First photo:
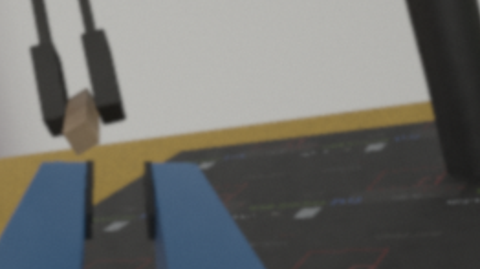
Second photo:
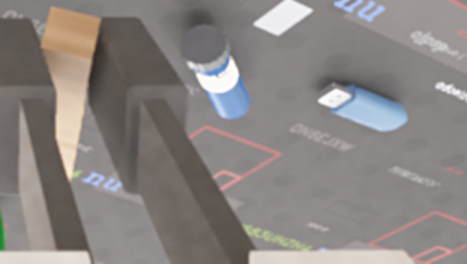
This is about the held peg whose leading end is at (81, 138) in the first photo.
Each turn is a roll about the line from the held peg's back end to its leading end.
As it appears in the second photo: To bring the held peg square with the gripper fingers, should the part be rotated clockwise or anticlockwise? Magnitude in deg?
anticlockwise, 18°
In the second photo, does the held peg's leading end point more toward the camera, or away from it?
away
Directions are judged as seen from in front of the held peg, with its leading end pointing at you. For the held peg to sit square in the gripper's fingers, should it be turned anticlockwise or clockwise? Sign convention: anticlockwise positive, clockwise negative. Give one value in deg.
-18
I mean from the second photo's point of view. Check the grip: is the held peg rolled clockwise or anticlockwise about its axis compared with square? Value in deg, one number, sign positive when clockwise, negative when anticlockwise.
18
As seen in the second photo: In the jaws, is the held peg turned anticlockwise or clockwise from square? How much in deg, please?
clockwise, 18°
